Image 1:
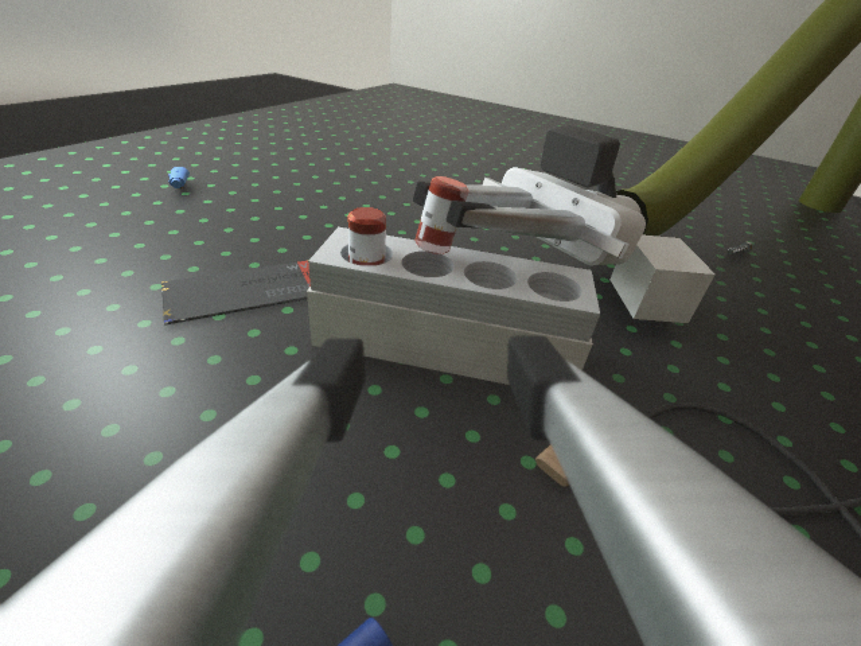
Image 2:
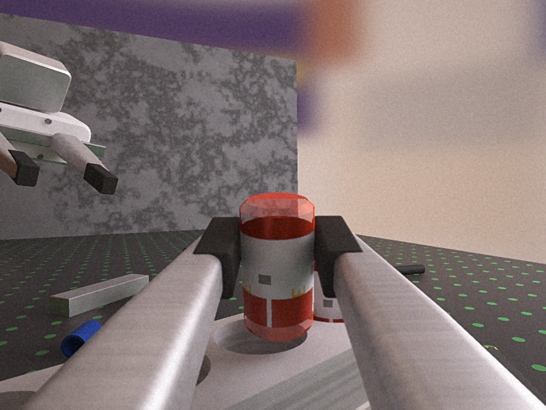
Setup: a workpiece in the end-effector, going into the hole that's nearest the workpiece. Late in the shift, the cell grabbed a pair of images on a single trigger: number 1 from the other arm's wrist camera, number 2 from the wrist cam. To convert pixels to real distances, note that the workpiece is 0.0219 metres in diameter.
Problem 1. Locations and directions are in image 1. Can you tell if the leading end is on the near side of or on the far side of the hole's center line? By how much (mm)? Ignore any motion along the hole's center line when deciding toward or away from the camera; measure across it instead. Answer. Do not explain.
Far side, 9.0 mm
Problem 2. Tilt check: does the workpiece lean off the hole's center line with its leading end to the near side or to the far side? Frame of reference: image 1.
Near side
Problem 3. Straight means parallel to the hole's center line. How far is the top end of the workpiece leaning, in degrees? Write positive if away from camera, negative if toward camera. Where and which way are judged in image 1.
+9°
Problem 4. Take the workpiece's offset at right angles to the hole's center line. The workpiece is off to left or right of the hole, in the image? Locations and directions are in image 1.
Right
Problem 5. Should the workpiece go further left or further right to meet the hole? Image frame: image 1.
left
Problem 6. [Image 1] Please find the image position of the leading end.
(431, 248)
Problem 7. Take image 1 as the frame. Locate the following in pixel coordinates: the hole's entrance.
(427, 263)
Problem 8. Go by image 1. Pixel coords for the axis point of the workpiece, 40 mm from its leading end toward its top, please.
(451, 183)
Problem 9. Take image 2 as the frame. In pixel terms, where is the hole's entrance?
(260, 333)
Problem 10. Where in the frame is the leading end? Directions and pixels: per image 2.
(278, 323)
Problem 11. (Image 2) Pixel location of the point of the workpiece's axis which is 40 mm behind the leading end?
(276, 202)
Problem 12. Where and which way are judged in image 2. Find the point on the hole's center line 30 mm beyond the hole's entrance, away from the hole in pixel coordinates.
(259, 245)
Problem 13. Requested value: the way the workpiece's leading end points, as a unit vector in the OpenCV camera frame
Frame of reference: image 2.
[0.02, 0.96, 0.27]
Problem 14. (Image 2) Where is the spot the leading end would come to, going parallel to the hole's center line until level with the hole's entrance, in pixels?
(278, 341)
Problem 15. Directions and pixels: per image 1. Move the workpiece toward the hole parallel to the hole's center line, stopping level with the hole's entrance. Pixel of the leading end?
(430, 256)
